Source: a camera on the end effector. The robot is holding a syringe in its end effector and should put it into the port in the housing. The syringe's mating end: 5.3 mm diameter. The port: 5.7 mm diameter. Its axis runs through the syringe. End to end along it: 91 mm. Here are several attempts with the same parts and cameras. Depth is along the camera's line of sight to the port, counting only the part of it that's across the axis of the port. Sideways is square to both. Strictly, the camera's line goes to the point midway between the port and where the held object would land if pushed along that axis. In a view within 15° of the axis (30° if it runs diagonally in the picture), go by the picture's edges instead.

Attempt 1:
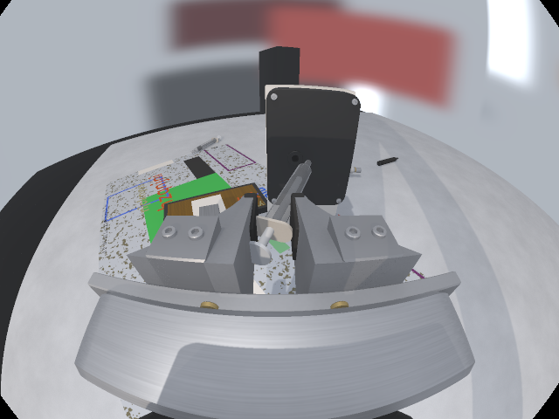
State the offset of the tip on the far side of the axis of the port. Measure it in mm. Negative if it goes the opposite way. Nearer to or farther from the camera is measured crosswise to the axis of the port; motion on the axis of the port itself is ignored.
3
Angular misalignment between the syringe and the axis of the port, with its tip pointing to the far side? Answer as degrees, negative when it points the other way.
7.0
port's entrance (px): [295, 158]
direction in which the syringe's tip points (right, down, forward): [0.34, -0.55, 0.76]
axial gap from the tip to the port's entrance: 5 mm

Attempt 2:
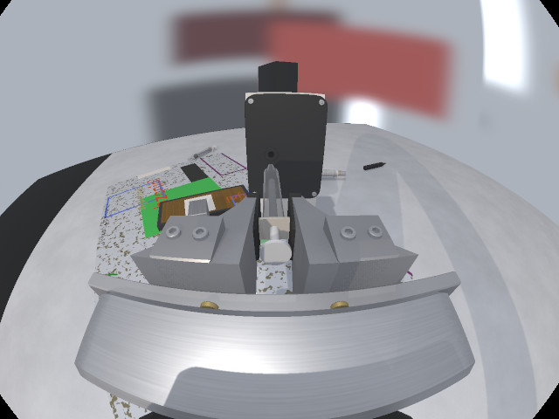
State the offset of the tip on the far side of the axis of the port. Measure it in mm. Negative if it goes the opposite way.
2
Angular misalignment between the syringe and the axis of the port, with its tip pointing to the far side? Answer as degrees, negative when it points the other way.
1.1
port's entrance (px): [271, 154]
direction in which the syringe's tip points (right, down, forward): [-0.04, -0.51, 0.86]
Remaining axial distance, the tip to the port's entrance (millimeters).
Can't tell exactly from this far: about 12 to 31 mm. A closer look would help.

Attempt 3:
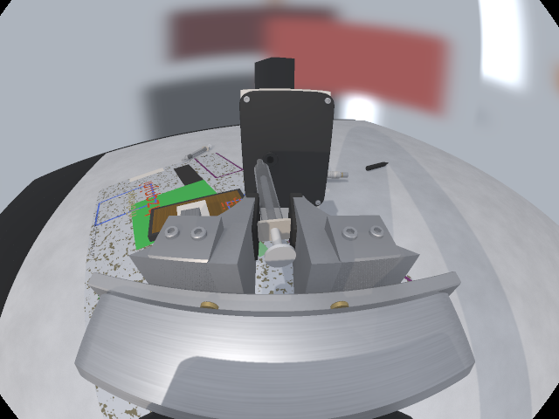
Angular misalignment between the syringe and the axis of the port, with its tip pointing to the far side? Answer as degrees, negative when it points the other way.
-1.4
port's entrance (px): [270, 159]
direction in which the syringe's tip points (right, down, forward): [-0.15, -0.57, 0.81]
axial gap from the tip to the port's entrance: 3 mm

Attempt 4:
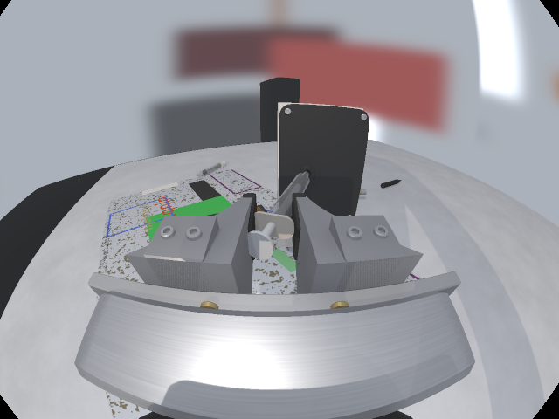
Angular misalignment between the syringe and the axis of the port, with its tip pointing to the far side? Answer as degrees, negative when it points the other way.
9.7
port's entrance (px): [307, 173]
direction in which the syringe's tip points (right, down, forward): [0.32, -0.42, 0.85]
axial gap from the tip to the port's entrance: 1 mm

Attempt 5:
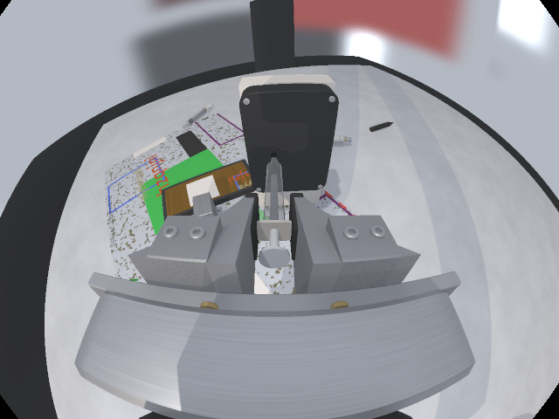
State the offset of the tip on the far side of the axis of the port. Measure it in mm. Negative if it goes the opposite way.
-2
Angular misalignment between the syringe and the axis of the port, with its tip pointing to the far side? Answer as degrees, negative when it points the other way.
14.6
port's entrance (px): [274, 155]
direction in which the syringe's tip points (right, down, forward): [-0.01, -0.59, 0.81]
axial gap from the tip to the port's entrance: 8 mm

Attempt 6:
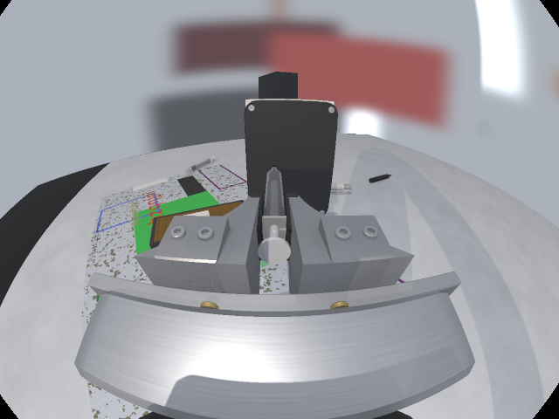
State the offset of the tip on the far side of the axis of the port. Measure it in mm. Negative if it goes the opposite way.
0
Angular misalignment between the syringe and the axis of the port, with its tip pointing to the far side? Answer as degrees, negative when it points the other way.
0.0
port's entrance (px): [274, 169]
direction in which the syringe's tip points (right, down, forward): [-0.01, -0.48, 0.87]
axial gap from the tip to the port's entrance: 0 mm

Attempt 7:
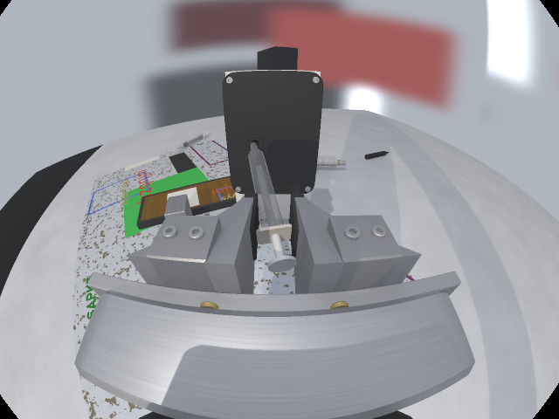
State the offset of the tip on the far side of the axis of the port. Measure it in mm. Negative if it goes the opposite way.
1
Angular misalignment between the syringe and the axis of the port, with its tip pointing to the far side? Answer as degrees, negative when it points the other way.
-8.8
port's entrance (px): [255, 143]
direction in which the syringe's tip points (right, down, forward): [-0.20, -0.73, 0.65]
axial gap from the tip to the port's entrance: 2 mm

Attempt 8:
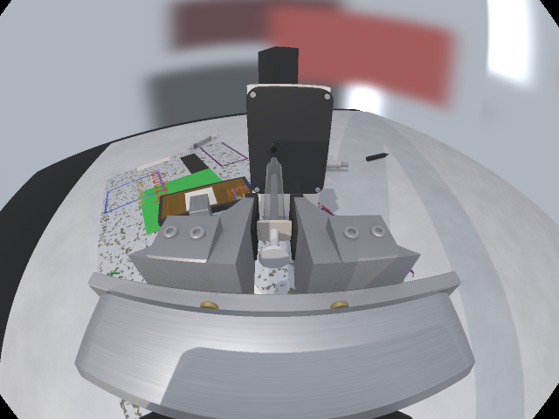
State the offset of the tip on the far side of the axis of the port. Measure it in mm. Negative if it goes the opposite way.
0
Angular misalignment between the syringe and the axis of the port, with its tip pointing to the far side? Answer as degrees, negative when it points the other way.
0.0
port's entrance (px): [274, 149]
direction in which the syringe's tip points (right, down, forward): [-0.01, -0.59, 0.81]
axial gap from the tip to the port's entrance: 20 mm
